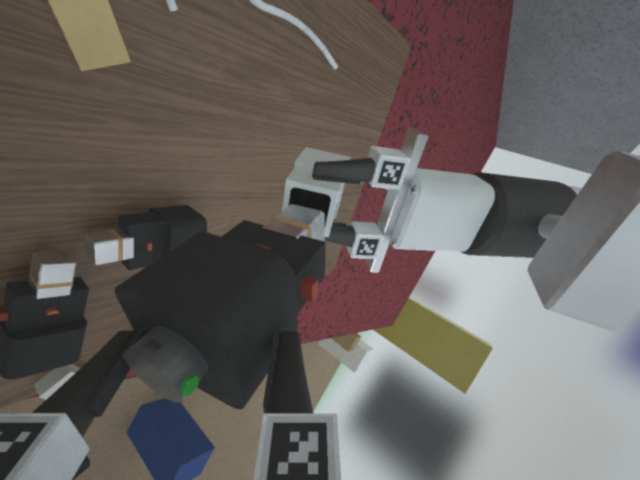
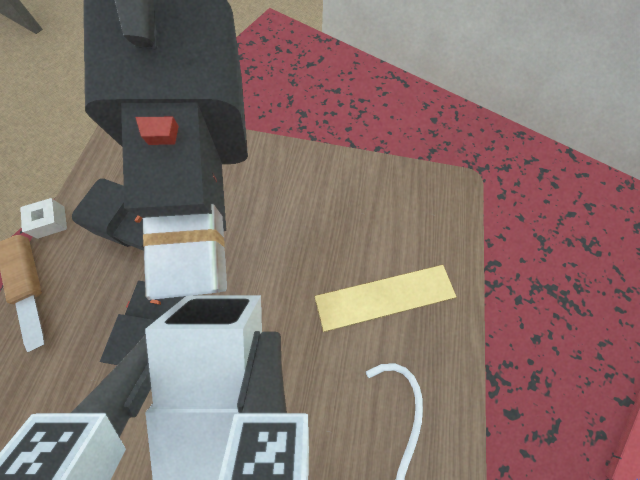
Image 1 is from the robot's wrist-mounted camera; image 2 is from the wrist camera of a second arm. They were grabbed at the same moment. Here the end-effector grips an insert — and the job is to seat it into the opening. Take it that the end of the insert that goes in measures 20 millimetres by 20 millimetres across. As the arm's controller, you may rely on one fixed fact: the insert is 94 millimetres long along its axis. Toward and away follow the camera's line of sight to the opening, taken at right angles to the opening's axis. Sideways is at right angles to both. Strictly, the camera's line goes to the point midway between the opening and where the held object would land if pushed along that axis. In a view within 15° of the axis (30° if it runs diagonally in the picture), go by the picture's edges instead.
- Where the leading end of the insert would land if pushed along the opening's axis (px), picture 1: [309, 219]
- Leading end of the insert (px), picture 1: [307, 224]
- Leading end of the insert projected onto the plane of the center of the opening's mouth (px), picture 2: [192, 312]
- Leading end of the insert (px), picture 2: [190, 295]
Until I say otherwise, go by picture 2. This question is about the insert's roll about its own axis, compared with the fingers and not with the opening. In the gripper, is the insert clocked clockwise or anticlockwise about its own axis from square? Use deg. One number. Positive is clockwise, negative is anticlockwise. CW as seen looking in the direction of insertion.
-1
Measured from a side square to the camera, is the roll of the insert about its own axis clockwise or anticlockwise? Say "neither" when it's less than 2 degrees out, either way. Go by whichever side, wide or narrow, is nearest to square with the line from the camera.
Clockwise
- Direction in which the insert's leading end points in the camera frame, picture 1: [0.45, -0.51, 0.74]
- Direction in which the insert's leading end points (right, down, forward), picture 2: [0.10, 0.99, -0.11]
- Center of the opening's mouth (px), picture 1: [308, 209]
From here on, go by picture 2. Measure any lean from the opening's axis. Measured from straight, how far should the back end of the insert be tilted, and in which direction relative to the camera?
17°, toward the camera
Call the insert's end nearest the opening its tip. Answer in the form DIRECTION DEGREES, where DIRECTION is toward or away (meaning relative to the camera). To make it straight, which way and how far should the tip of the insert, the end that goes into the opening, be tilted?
away 17
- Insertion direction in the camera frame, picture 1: [0.16, -0.51, 0.84]
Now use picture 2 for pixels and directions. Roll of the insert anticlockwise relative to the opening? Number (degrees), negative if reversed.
10
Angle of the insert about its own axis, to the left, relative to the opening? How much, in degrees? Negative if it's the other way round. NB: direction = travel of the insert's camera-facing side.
-10
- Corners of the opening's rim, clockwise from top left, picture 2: [160, 324], [191, 298], [251, 298], [235, 324]
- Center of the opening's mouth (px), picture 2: [210, 310]
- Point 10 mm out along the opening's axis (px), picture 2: [209, 279]
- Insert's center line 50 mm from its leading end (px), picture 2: [182, 142]
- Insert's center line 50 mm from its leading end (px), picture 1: [247, 283]
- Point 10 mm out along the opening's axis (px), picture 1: [304, 218]
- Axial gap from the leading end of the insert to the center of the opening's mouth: 5.6 mm
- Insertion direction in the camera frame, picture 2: [0.00, 0.99, 0.17]
